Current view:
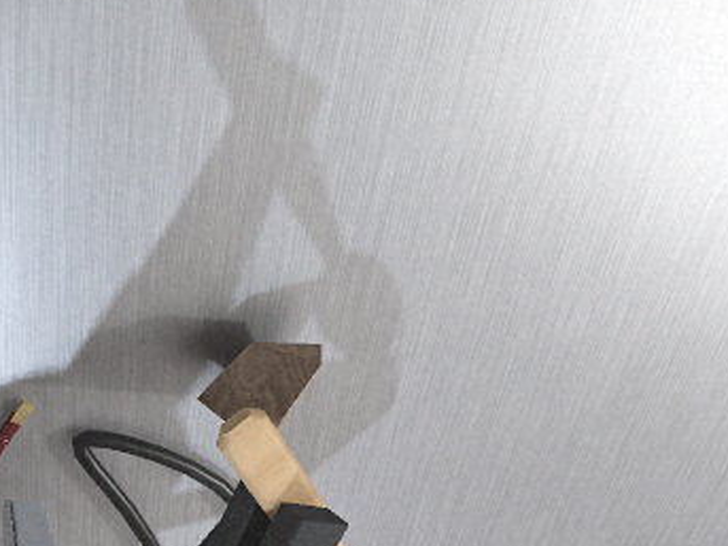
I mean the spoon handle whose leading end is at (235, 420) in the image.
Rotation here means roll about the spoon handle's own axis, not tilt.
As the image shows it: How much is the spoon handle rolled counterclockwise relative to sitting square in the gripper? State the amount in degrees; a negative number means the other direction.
-7

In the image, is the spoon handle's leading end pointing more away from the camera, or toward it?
toward
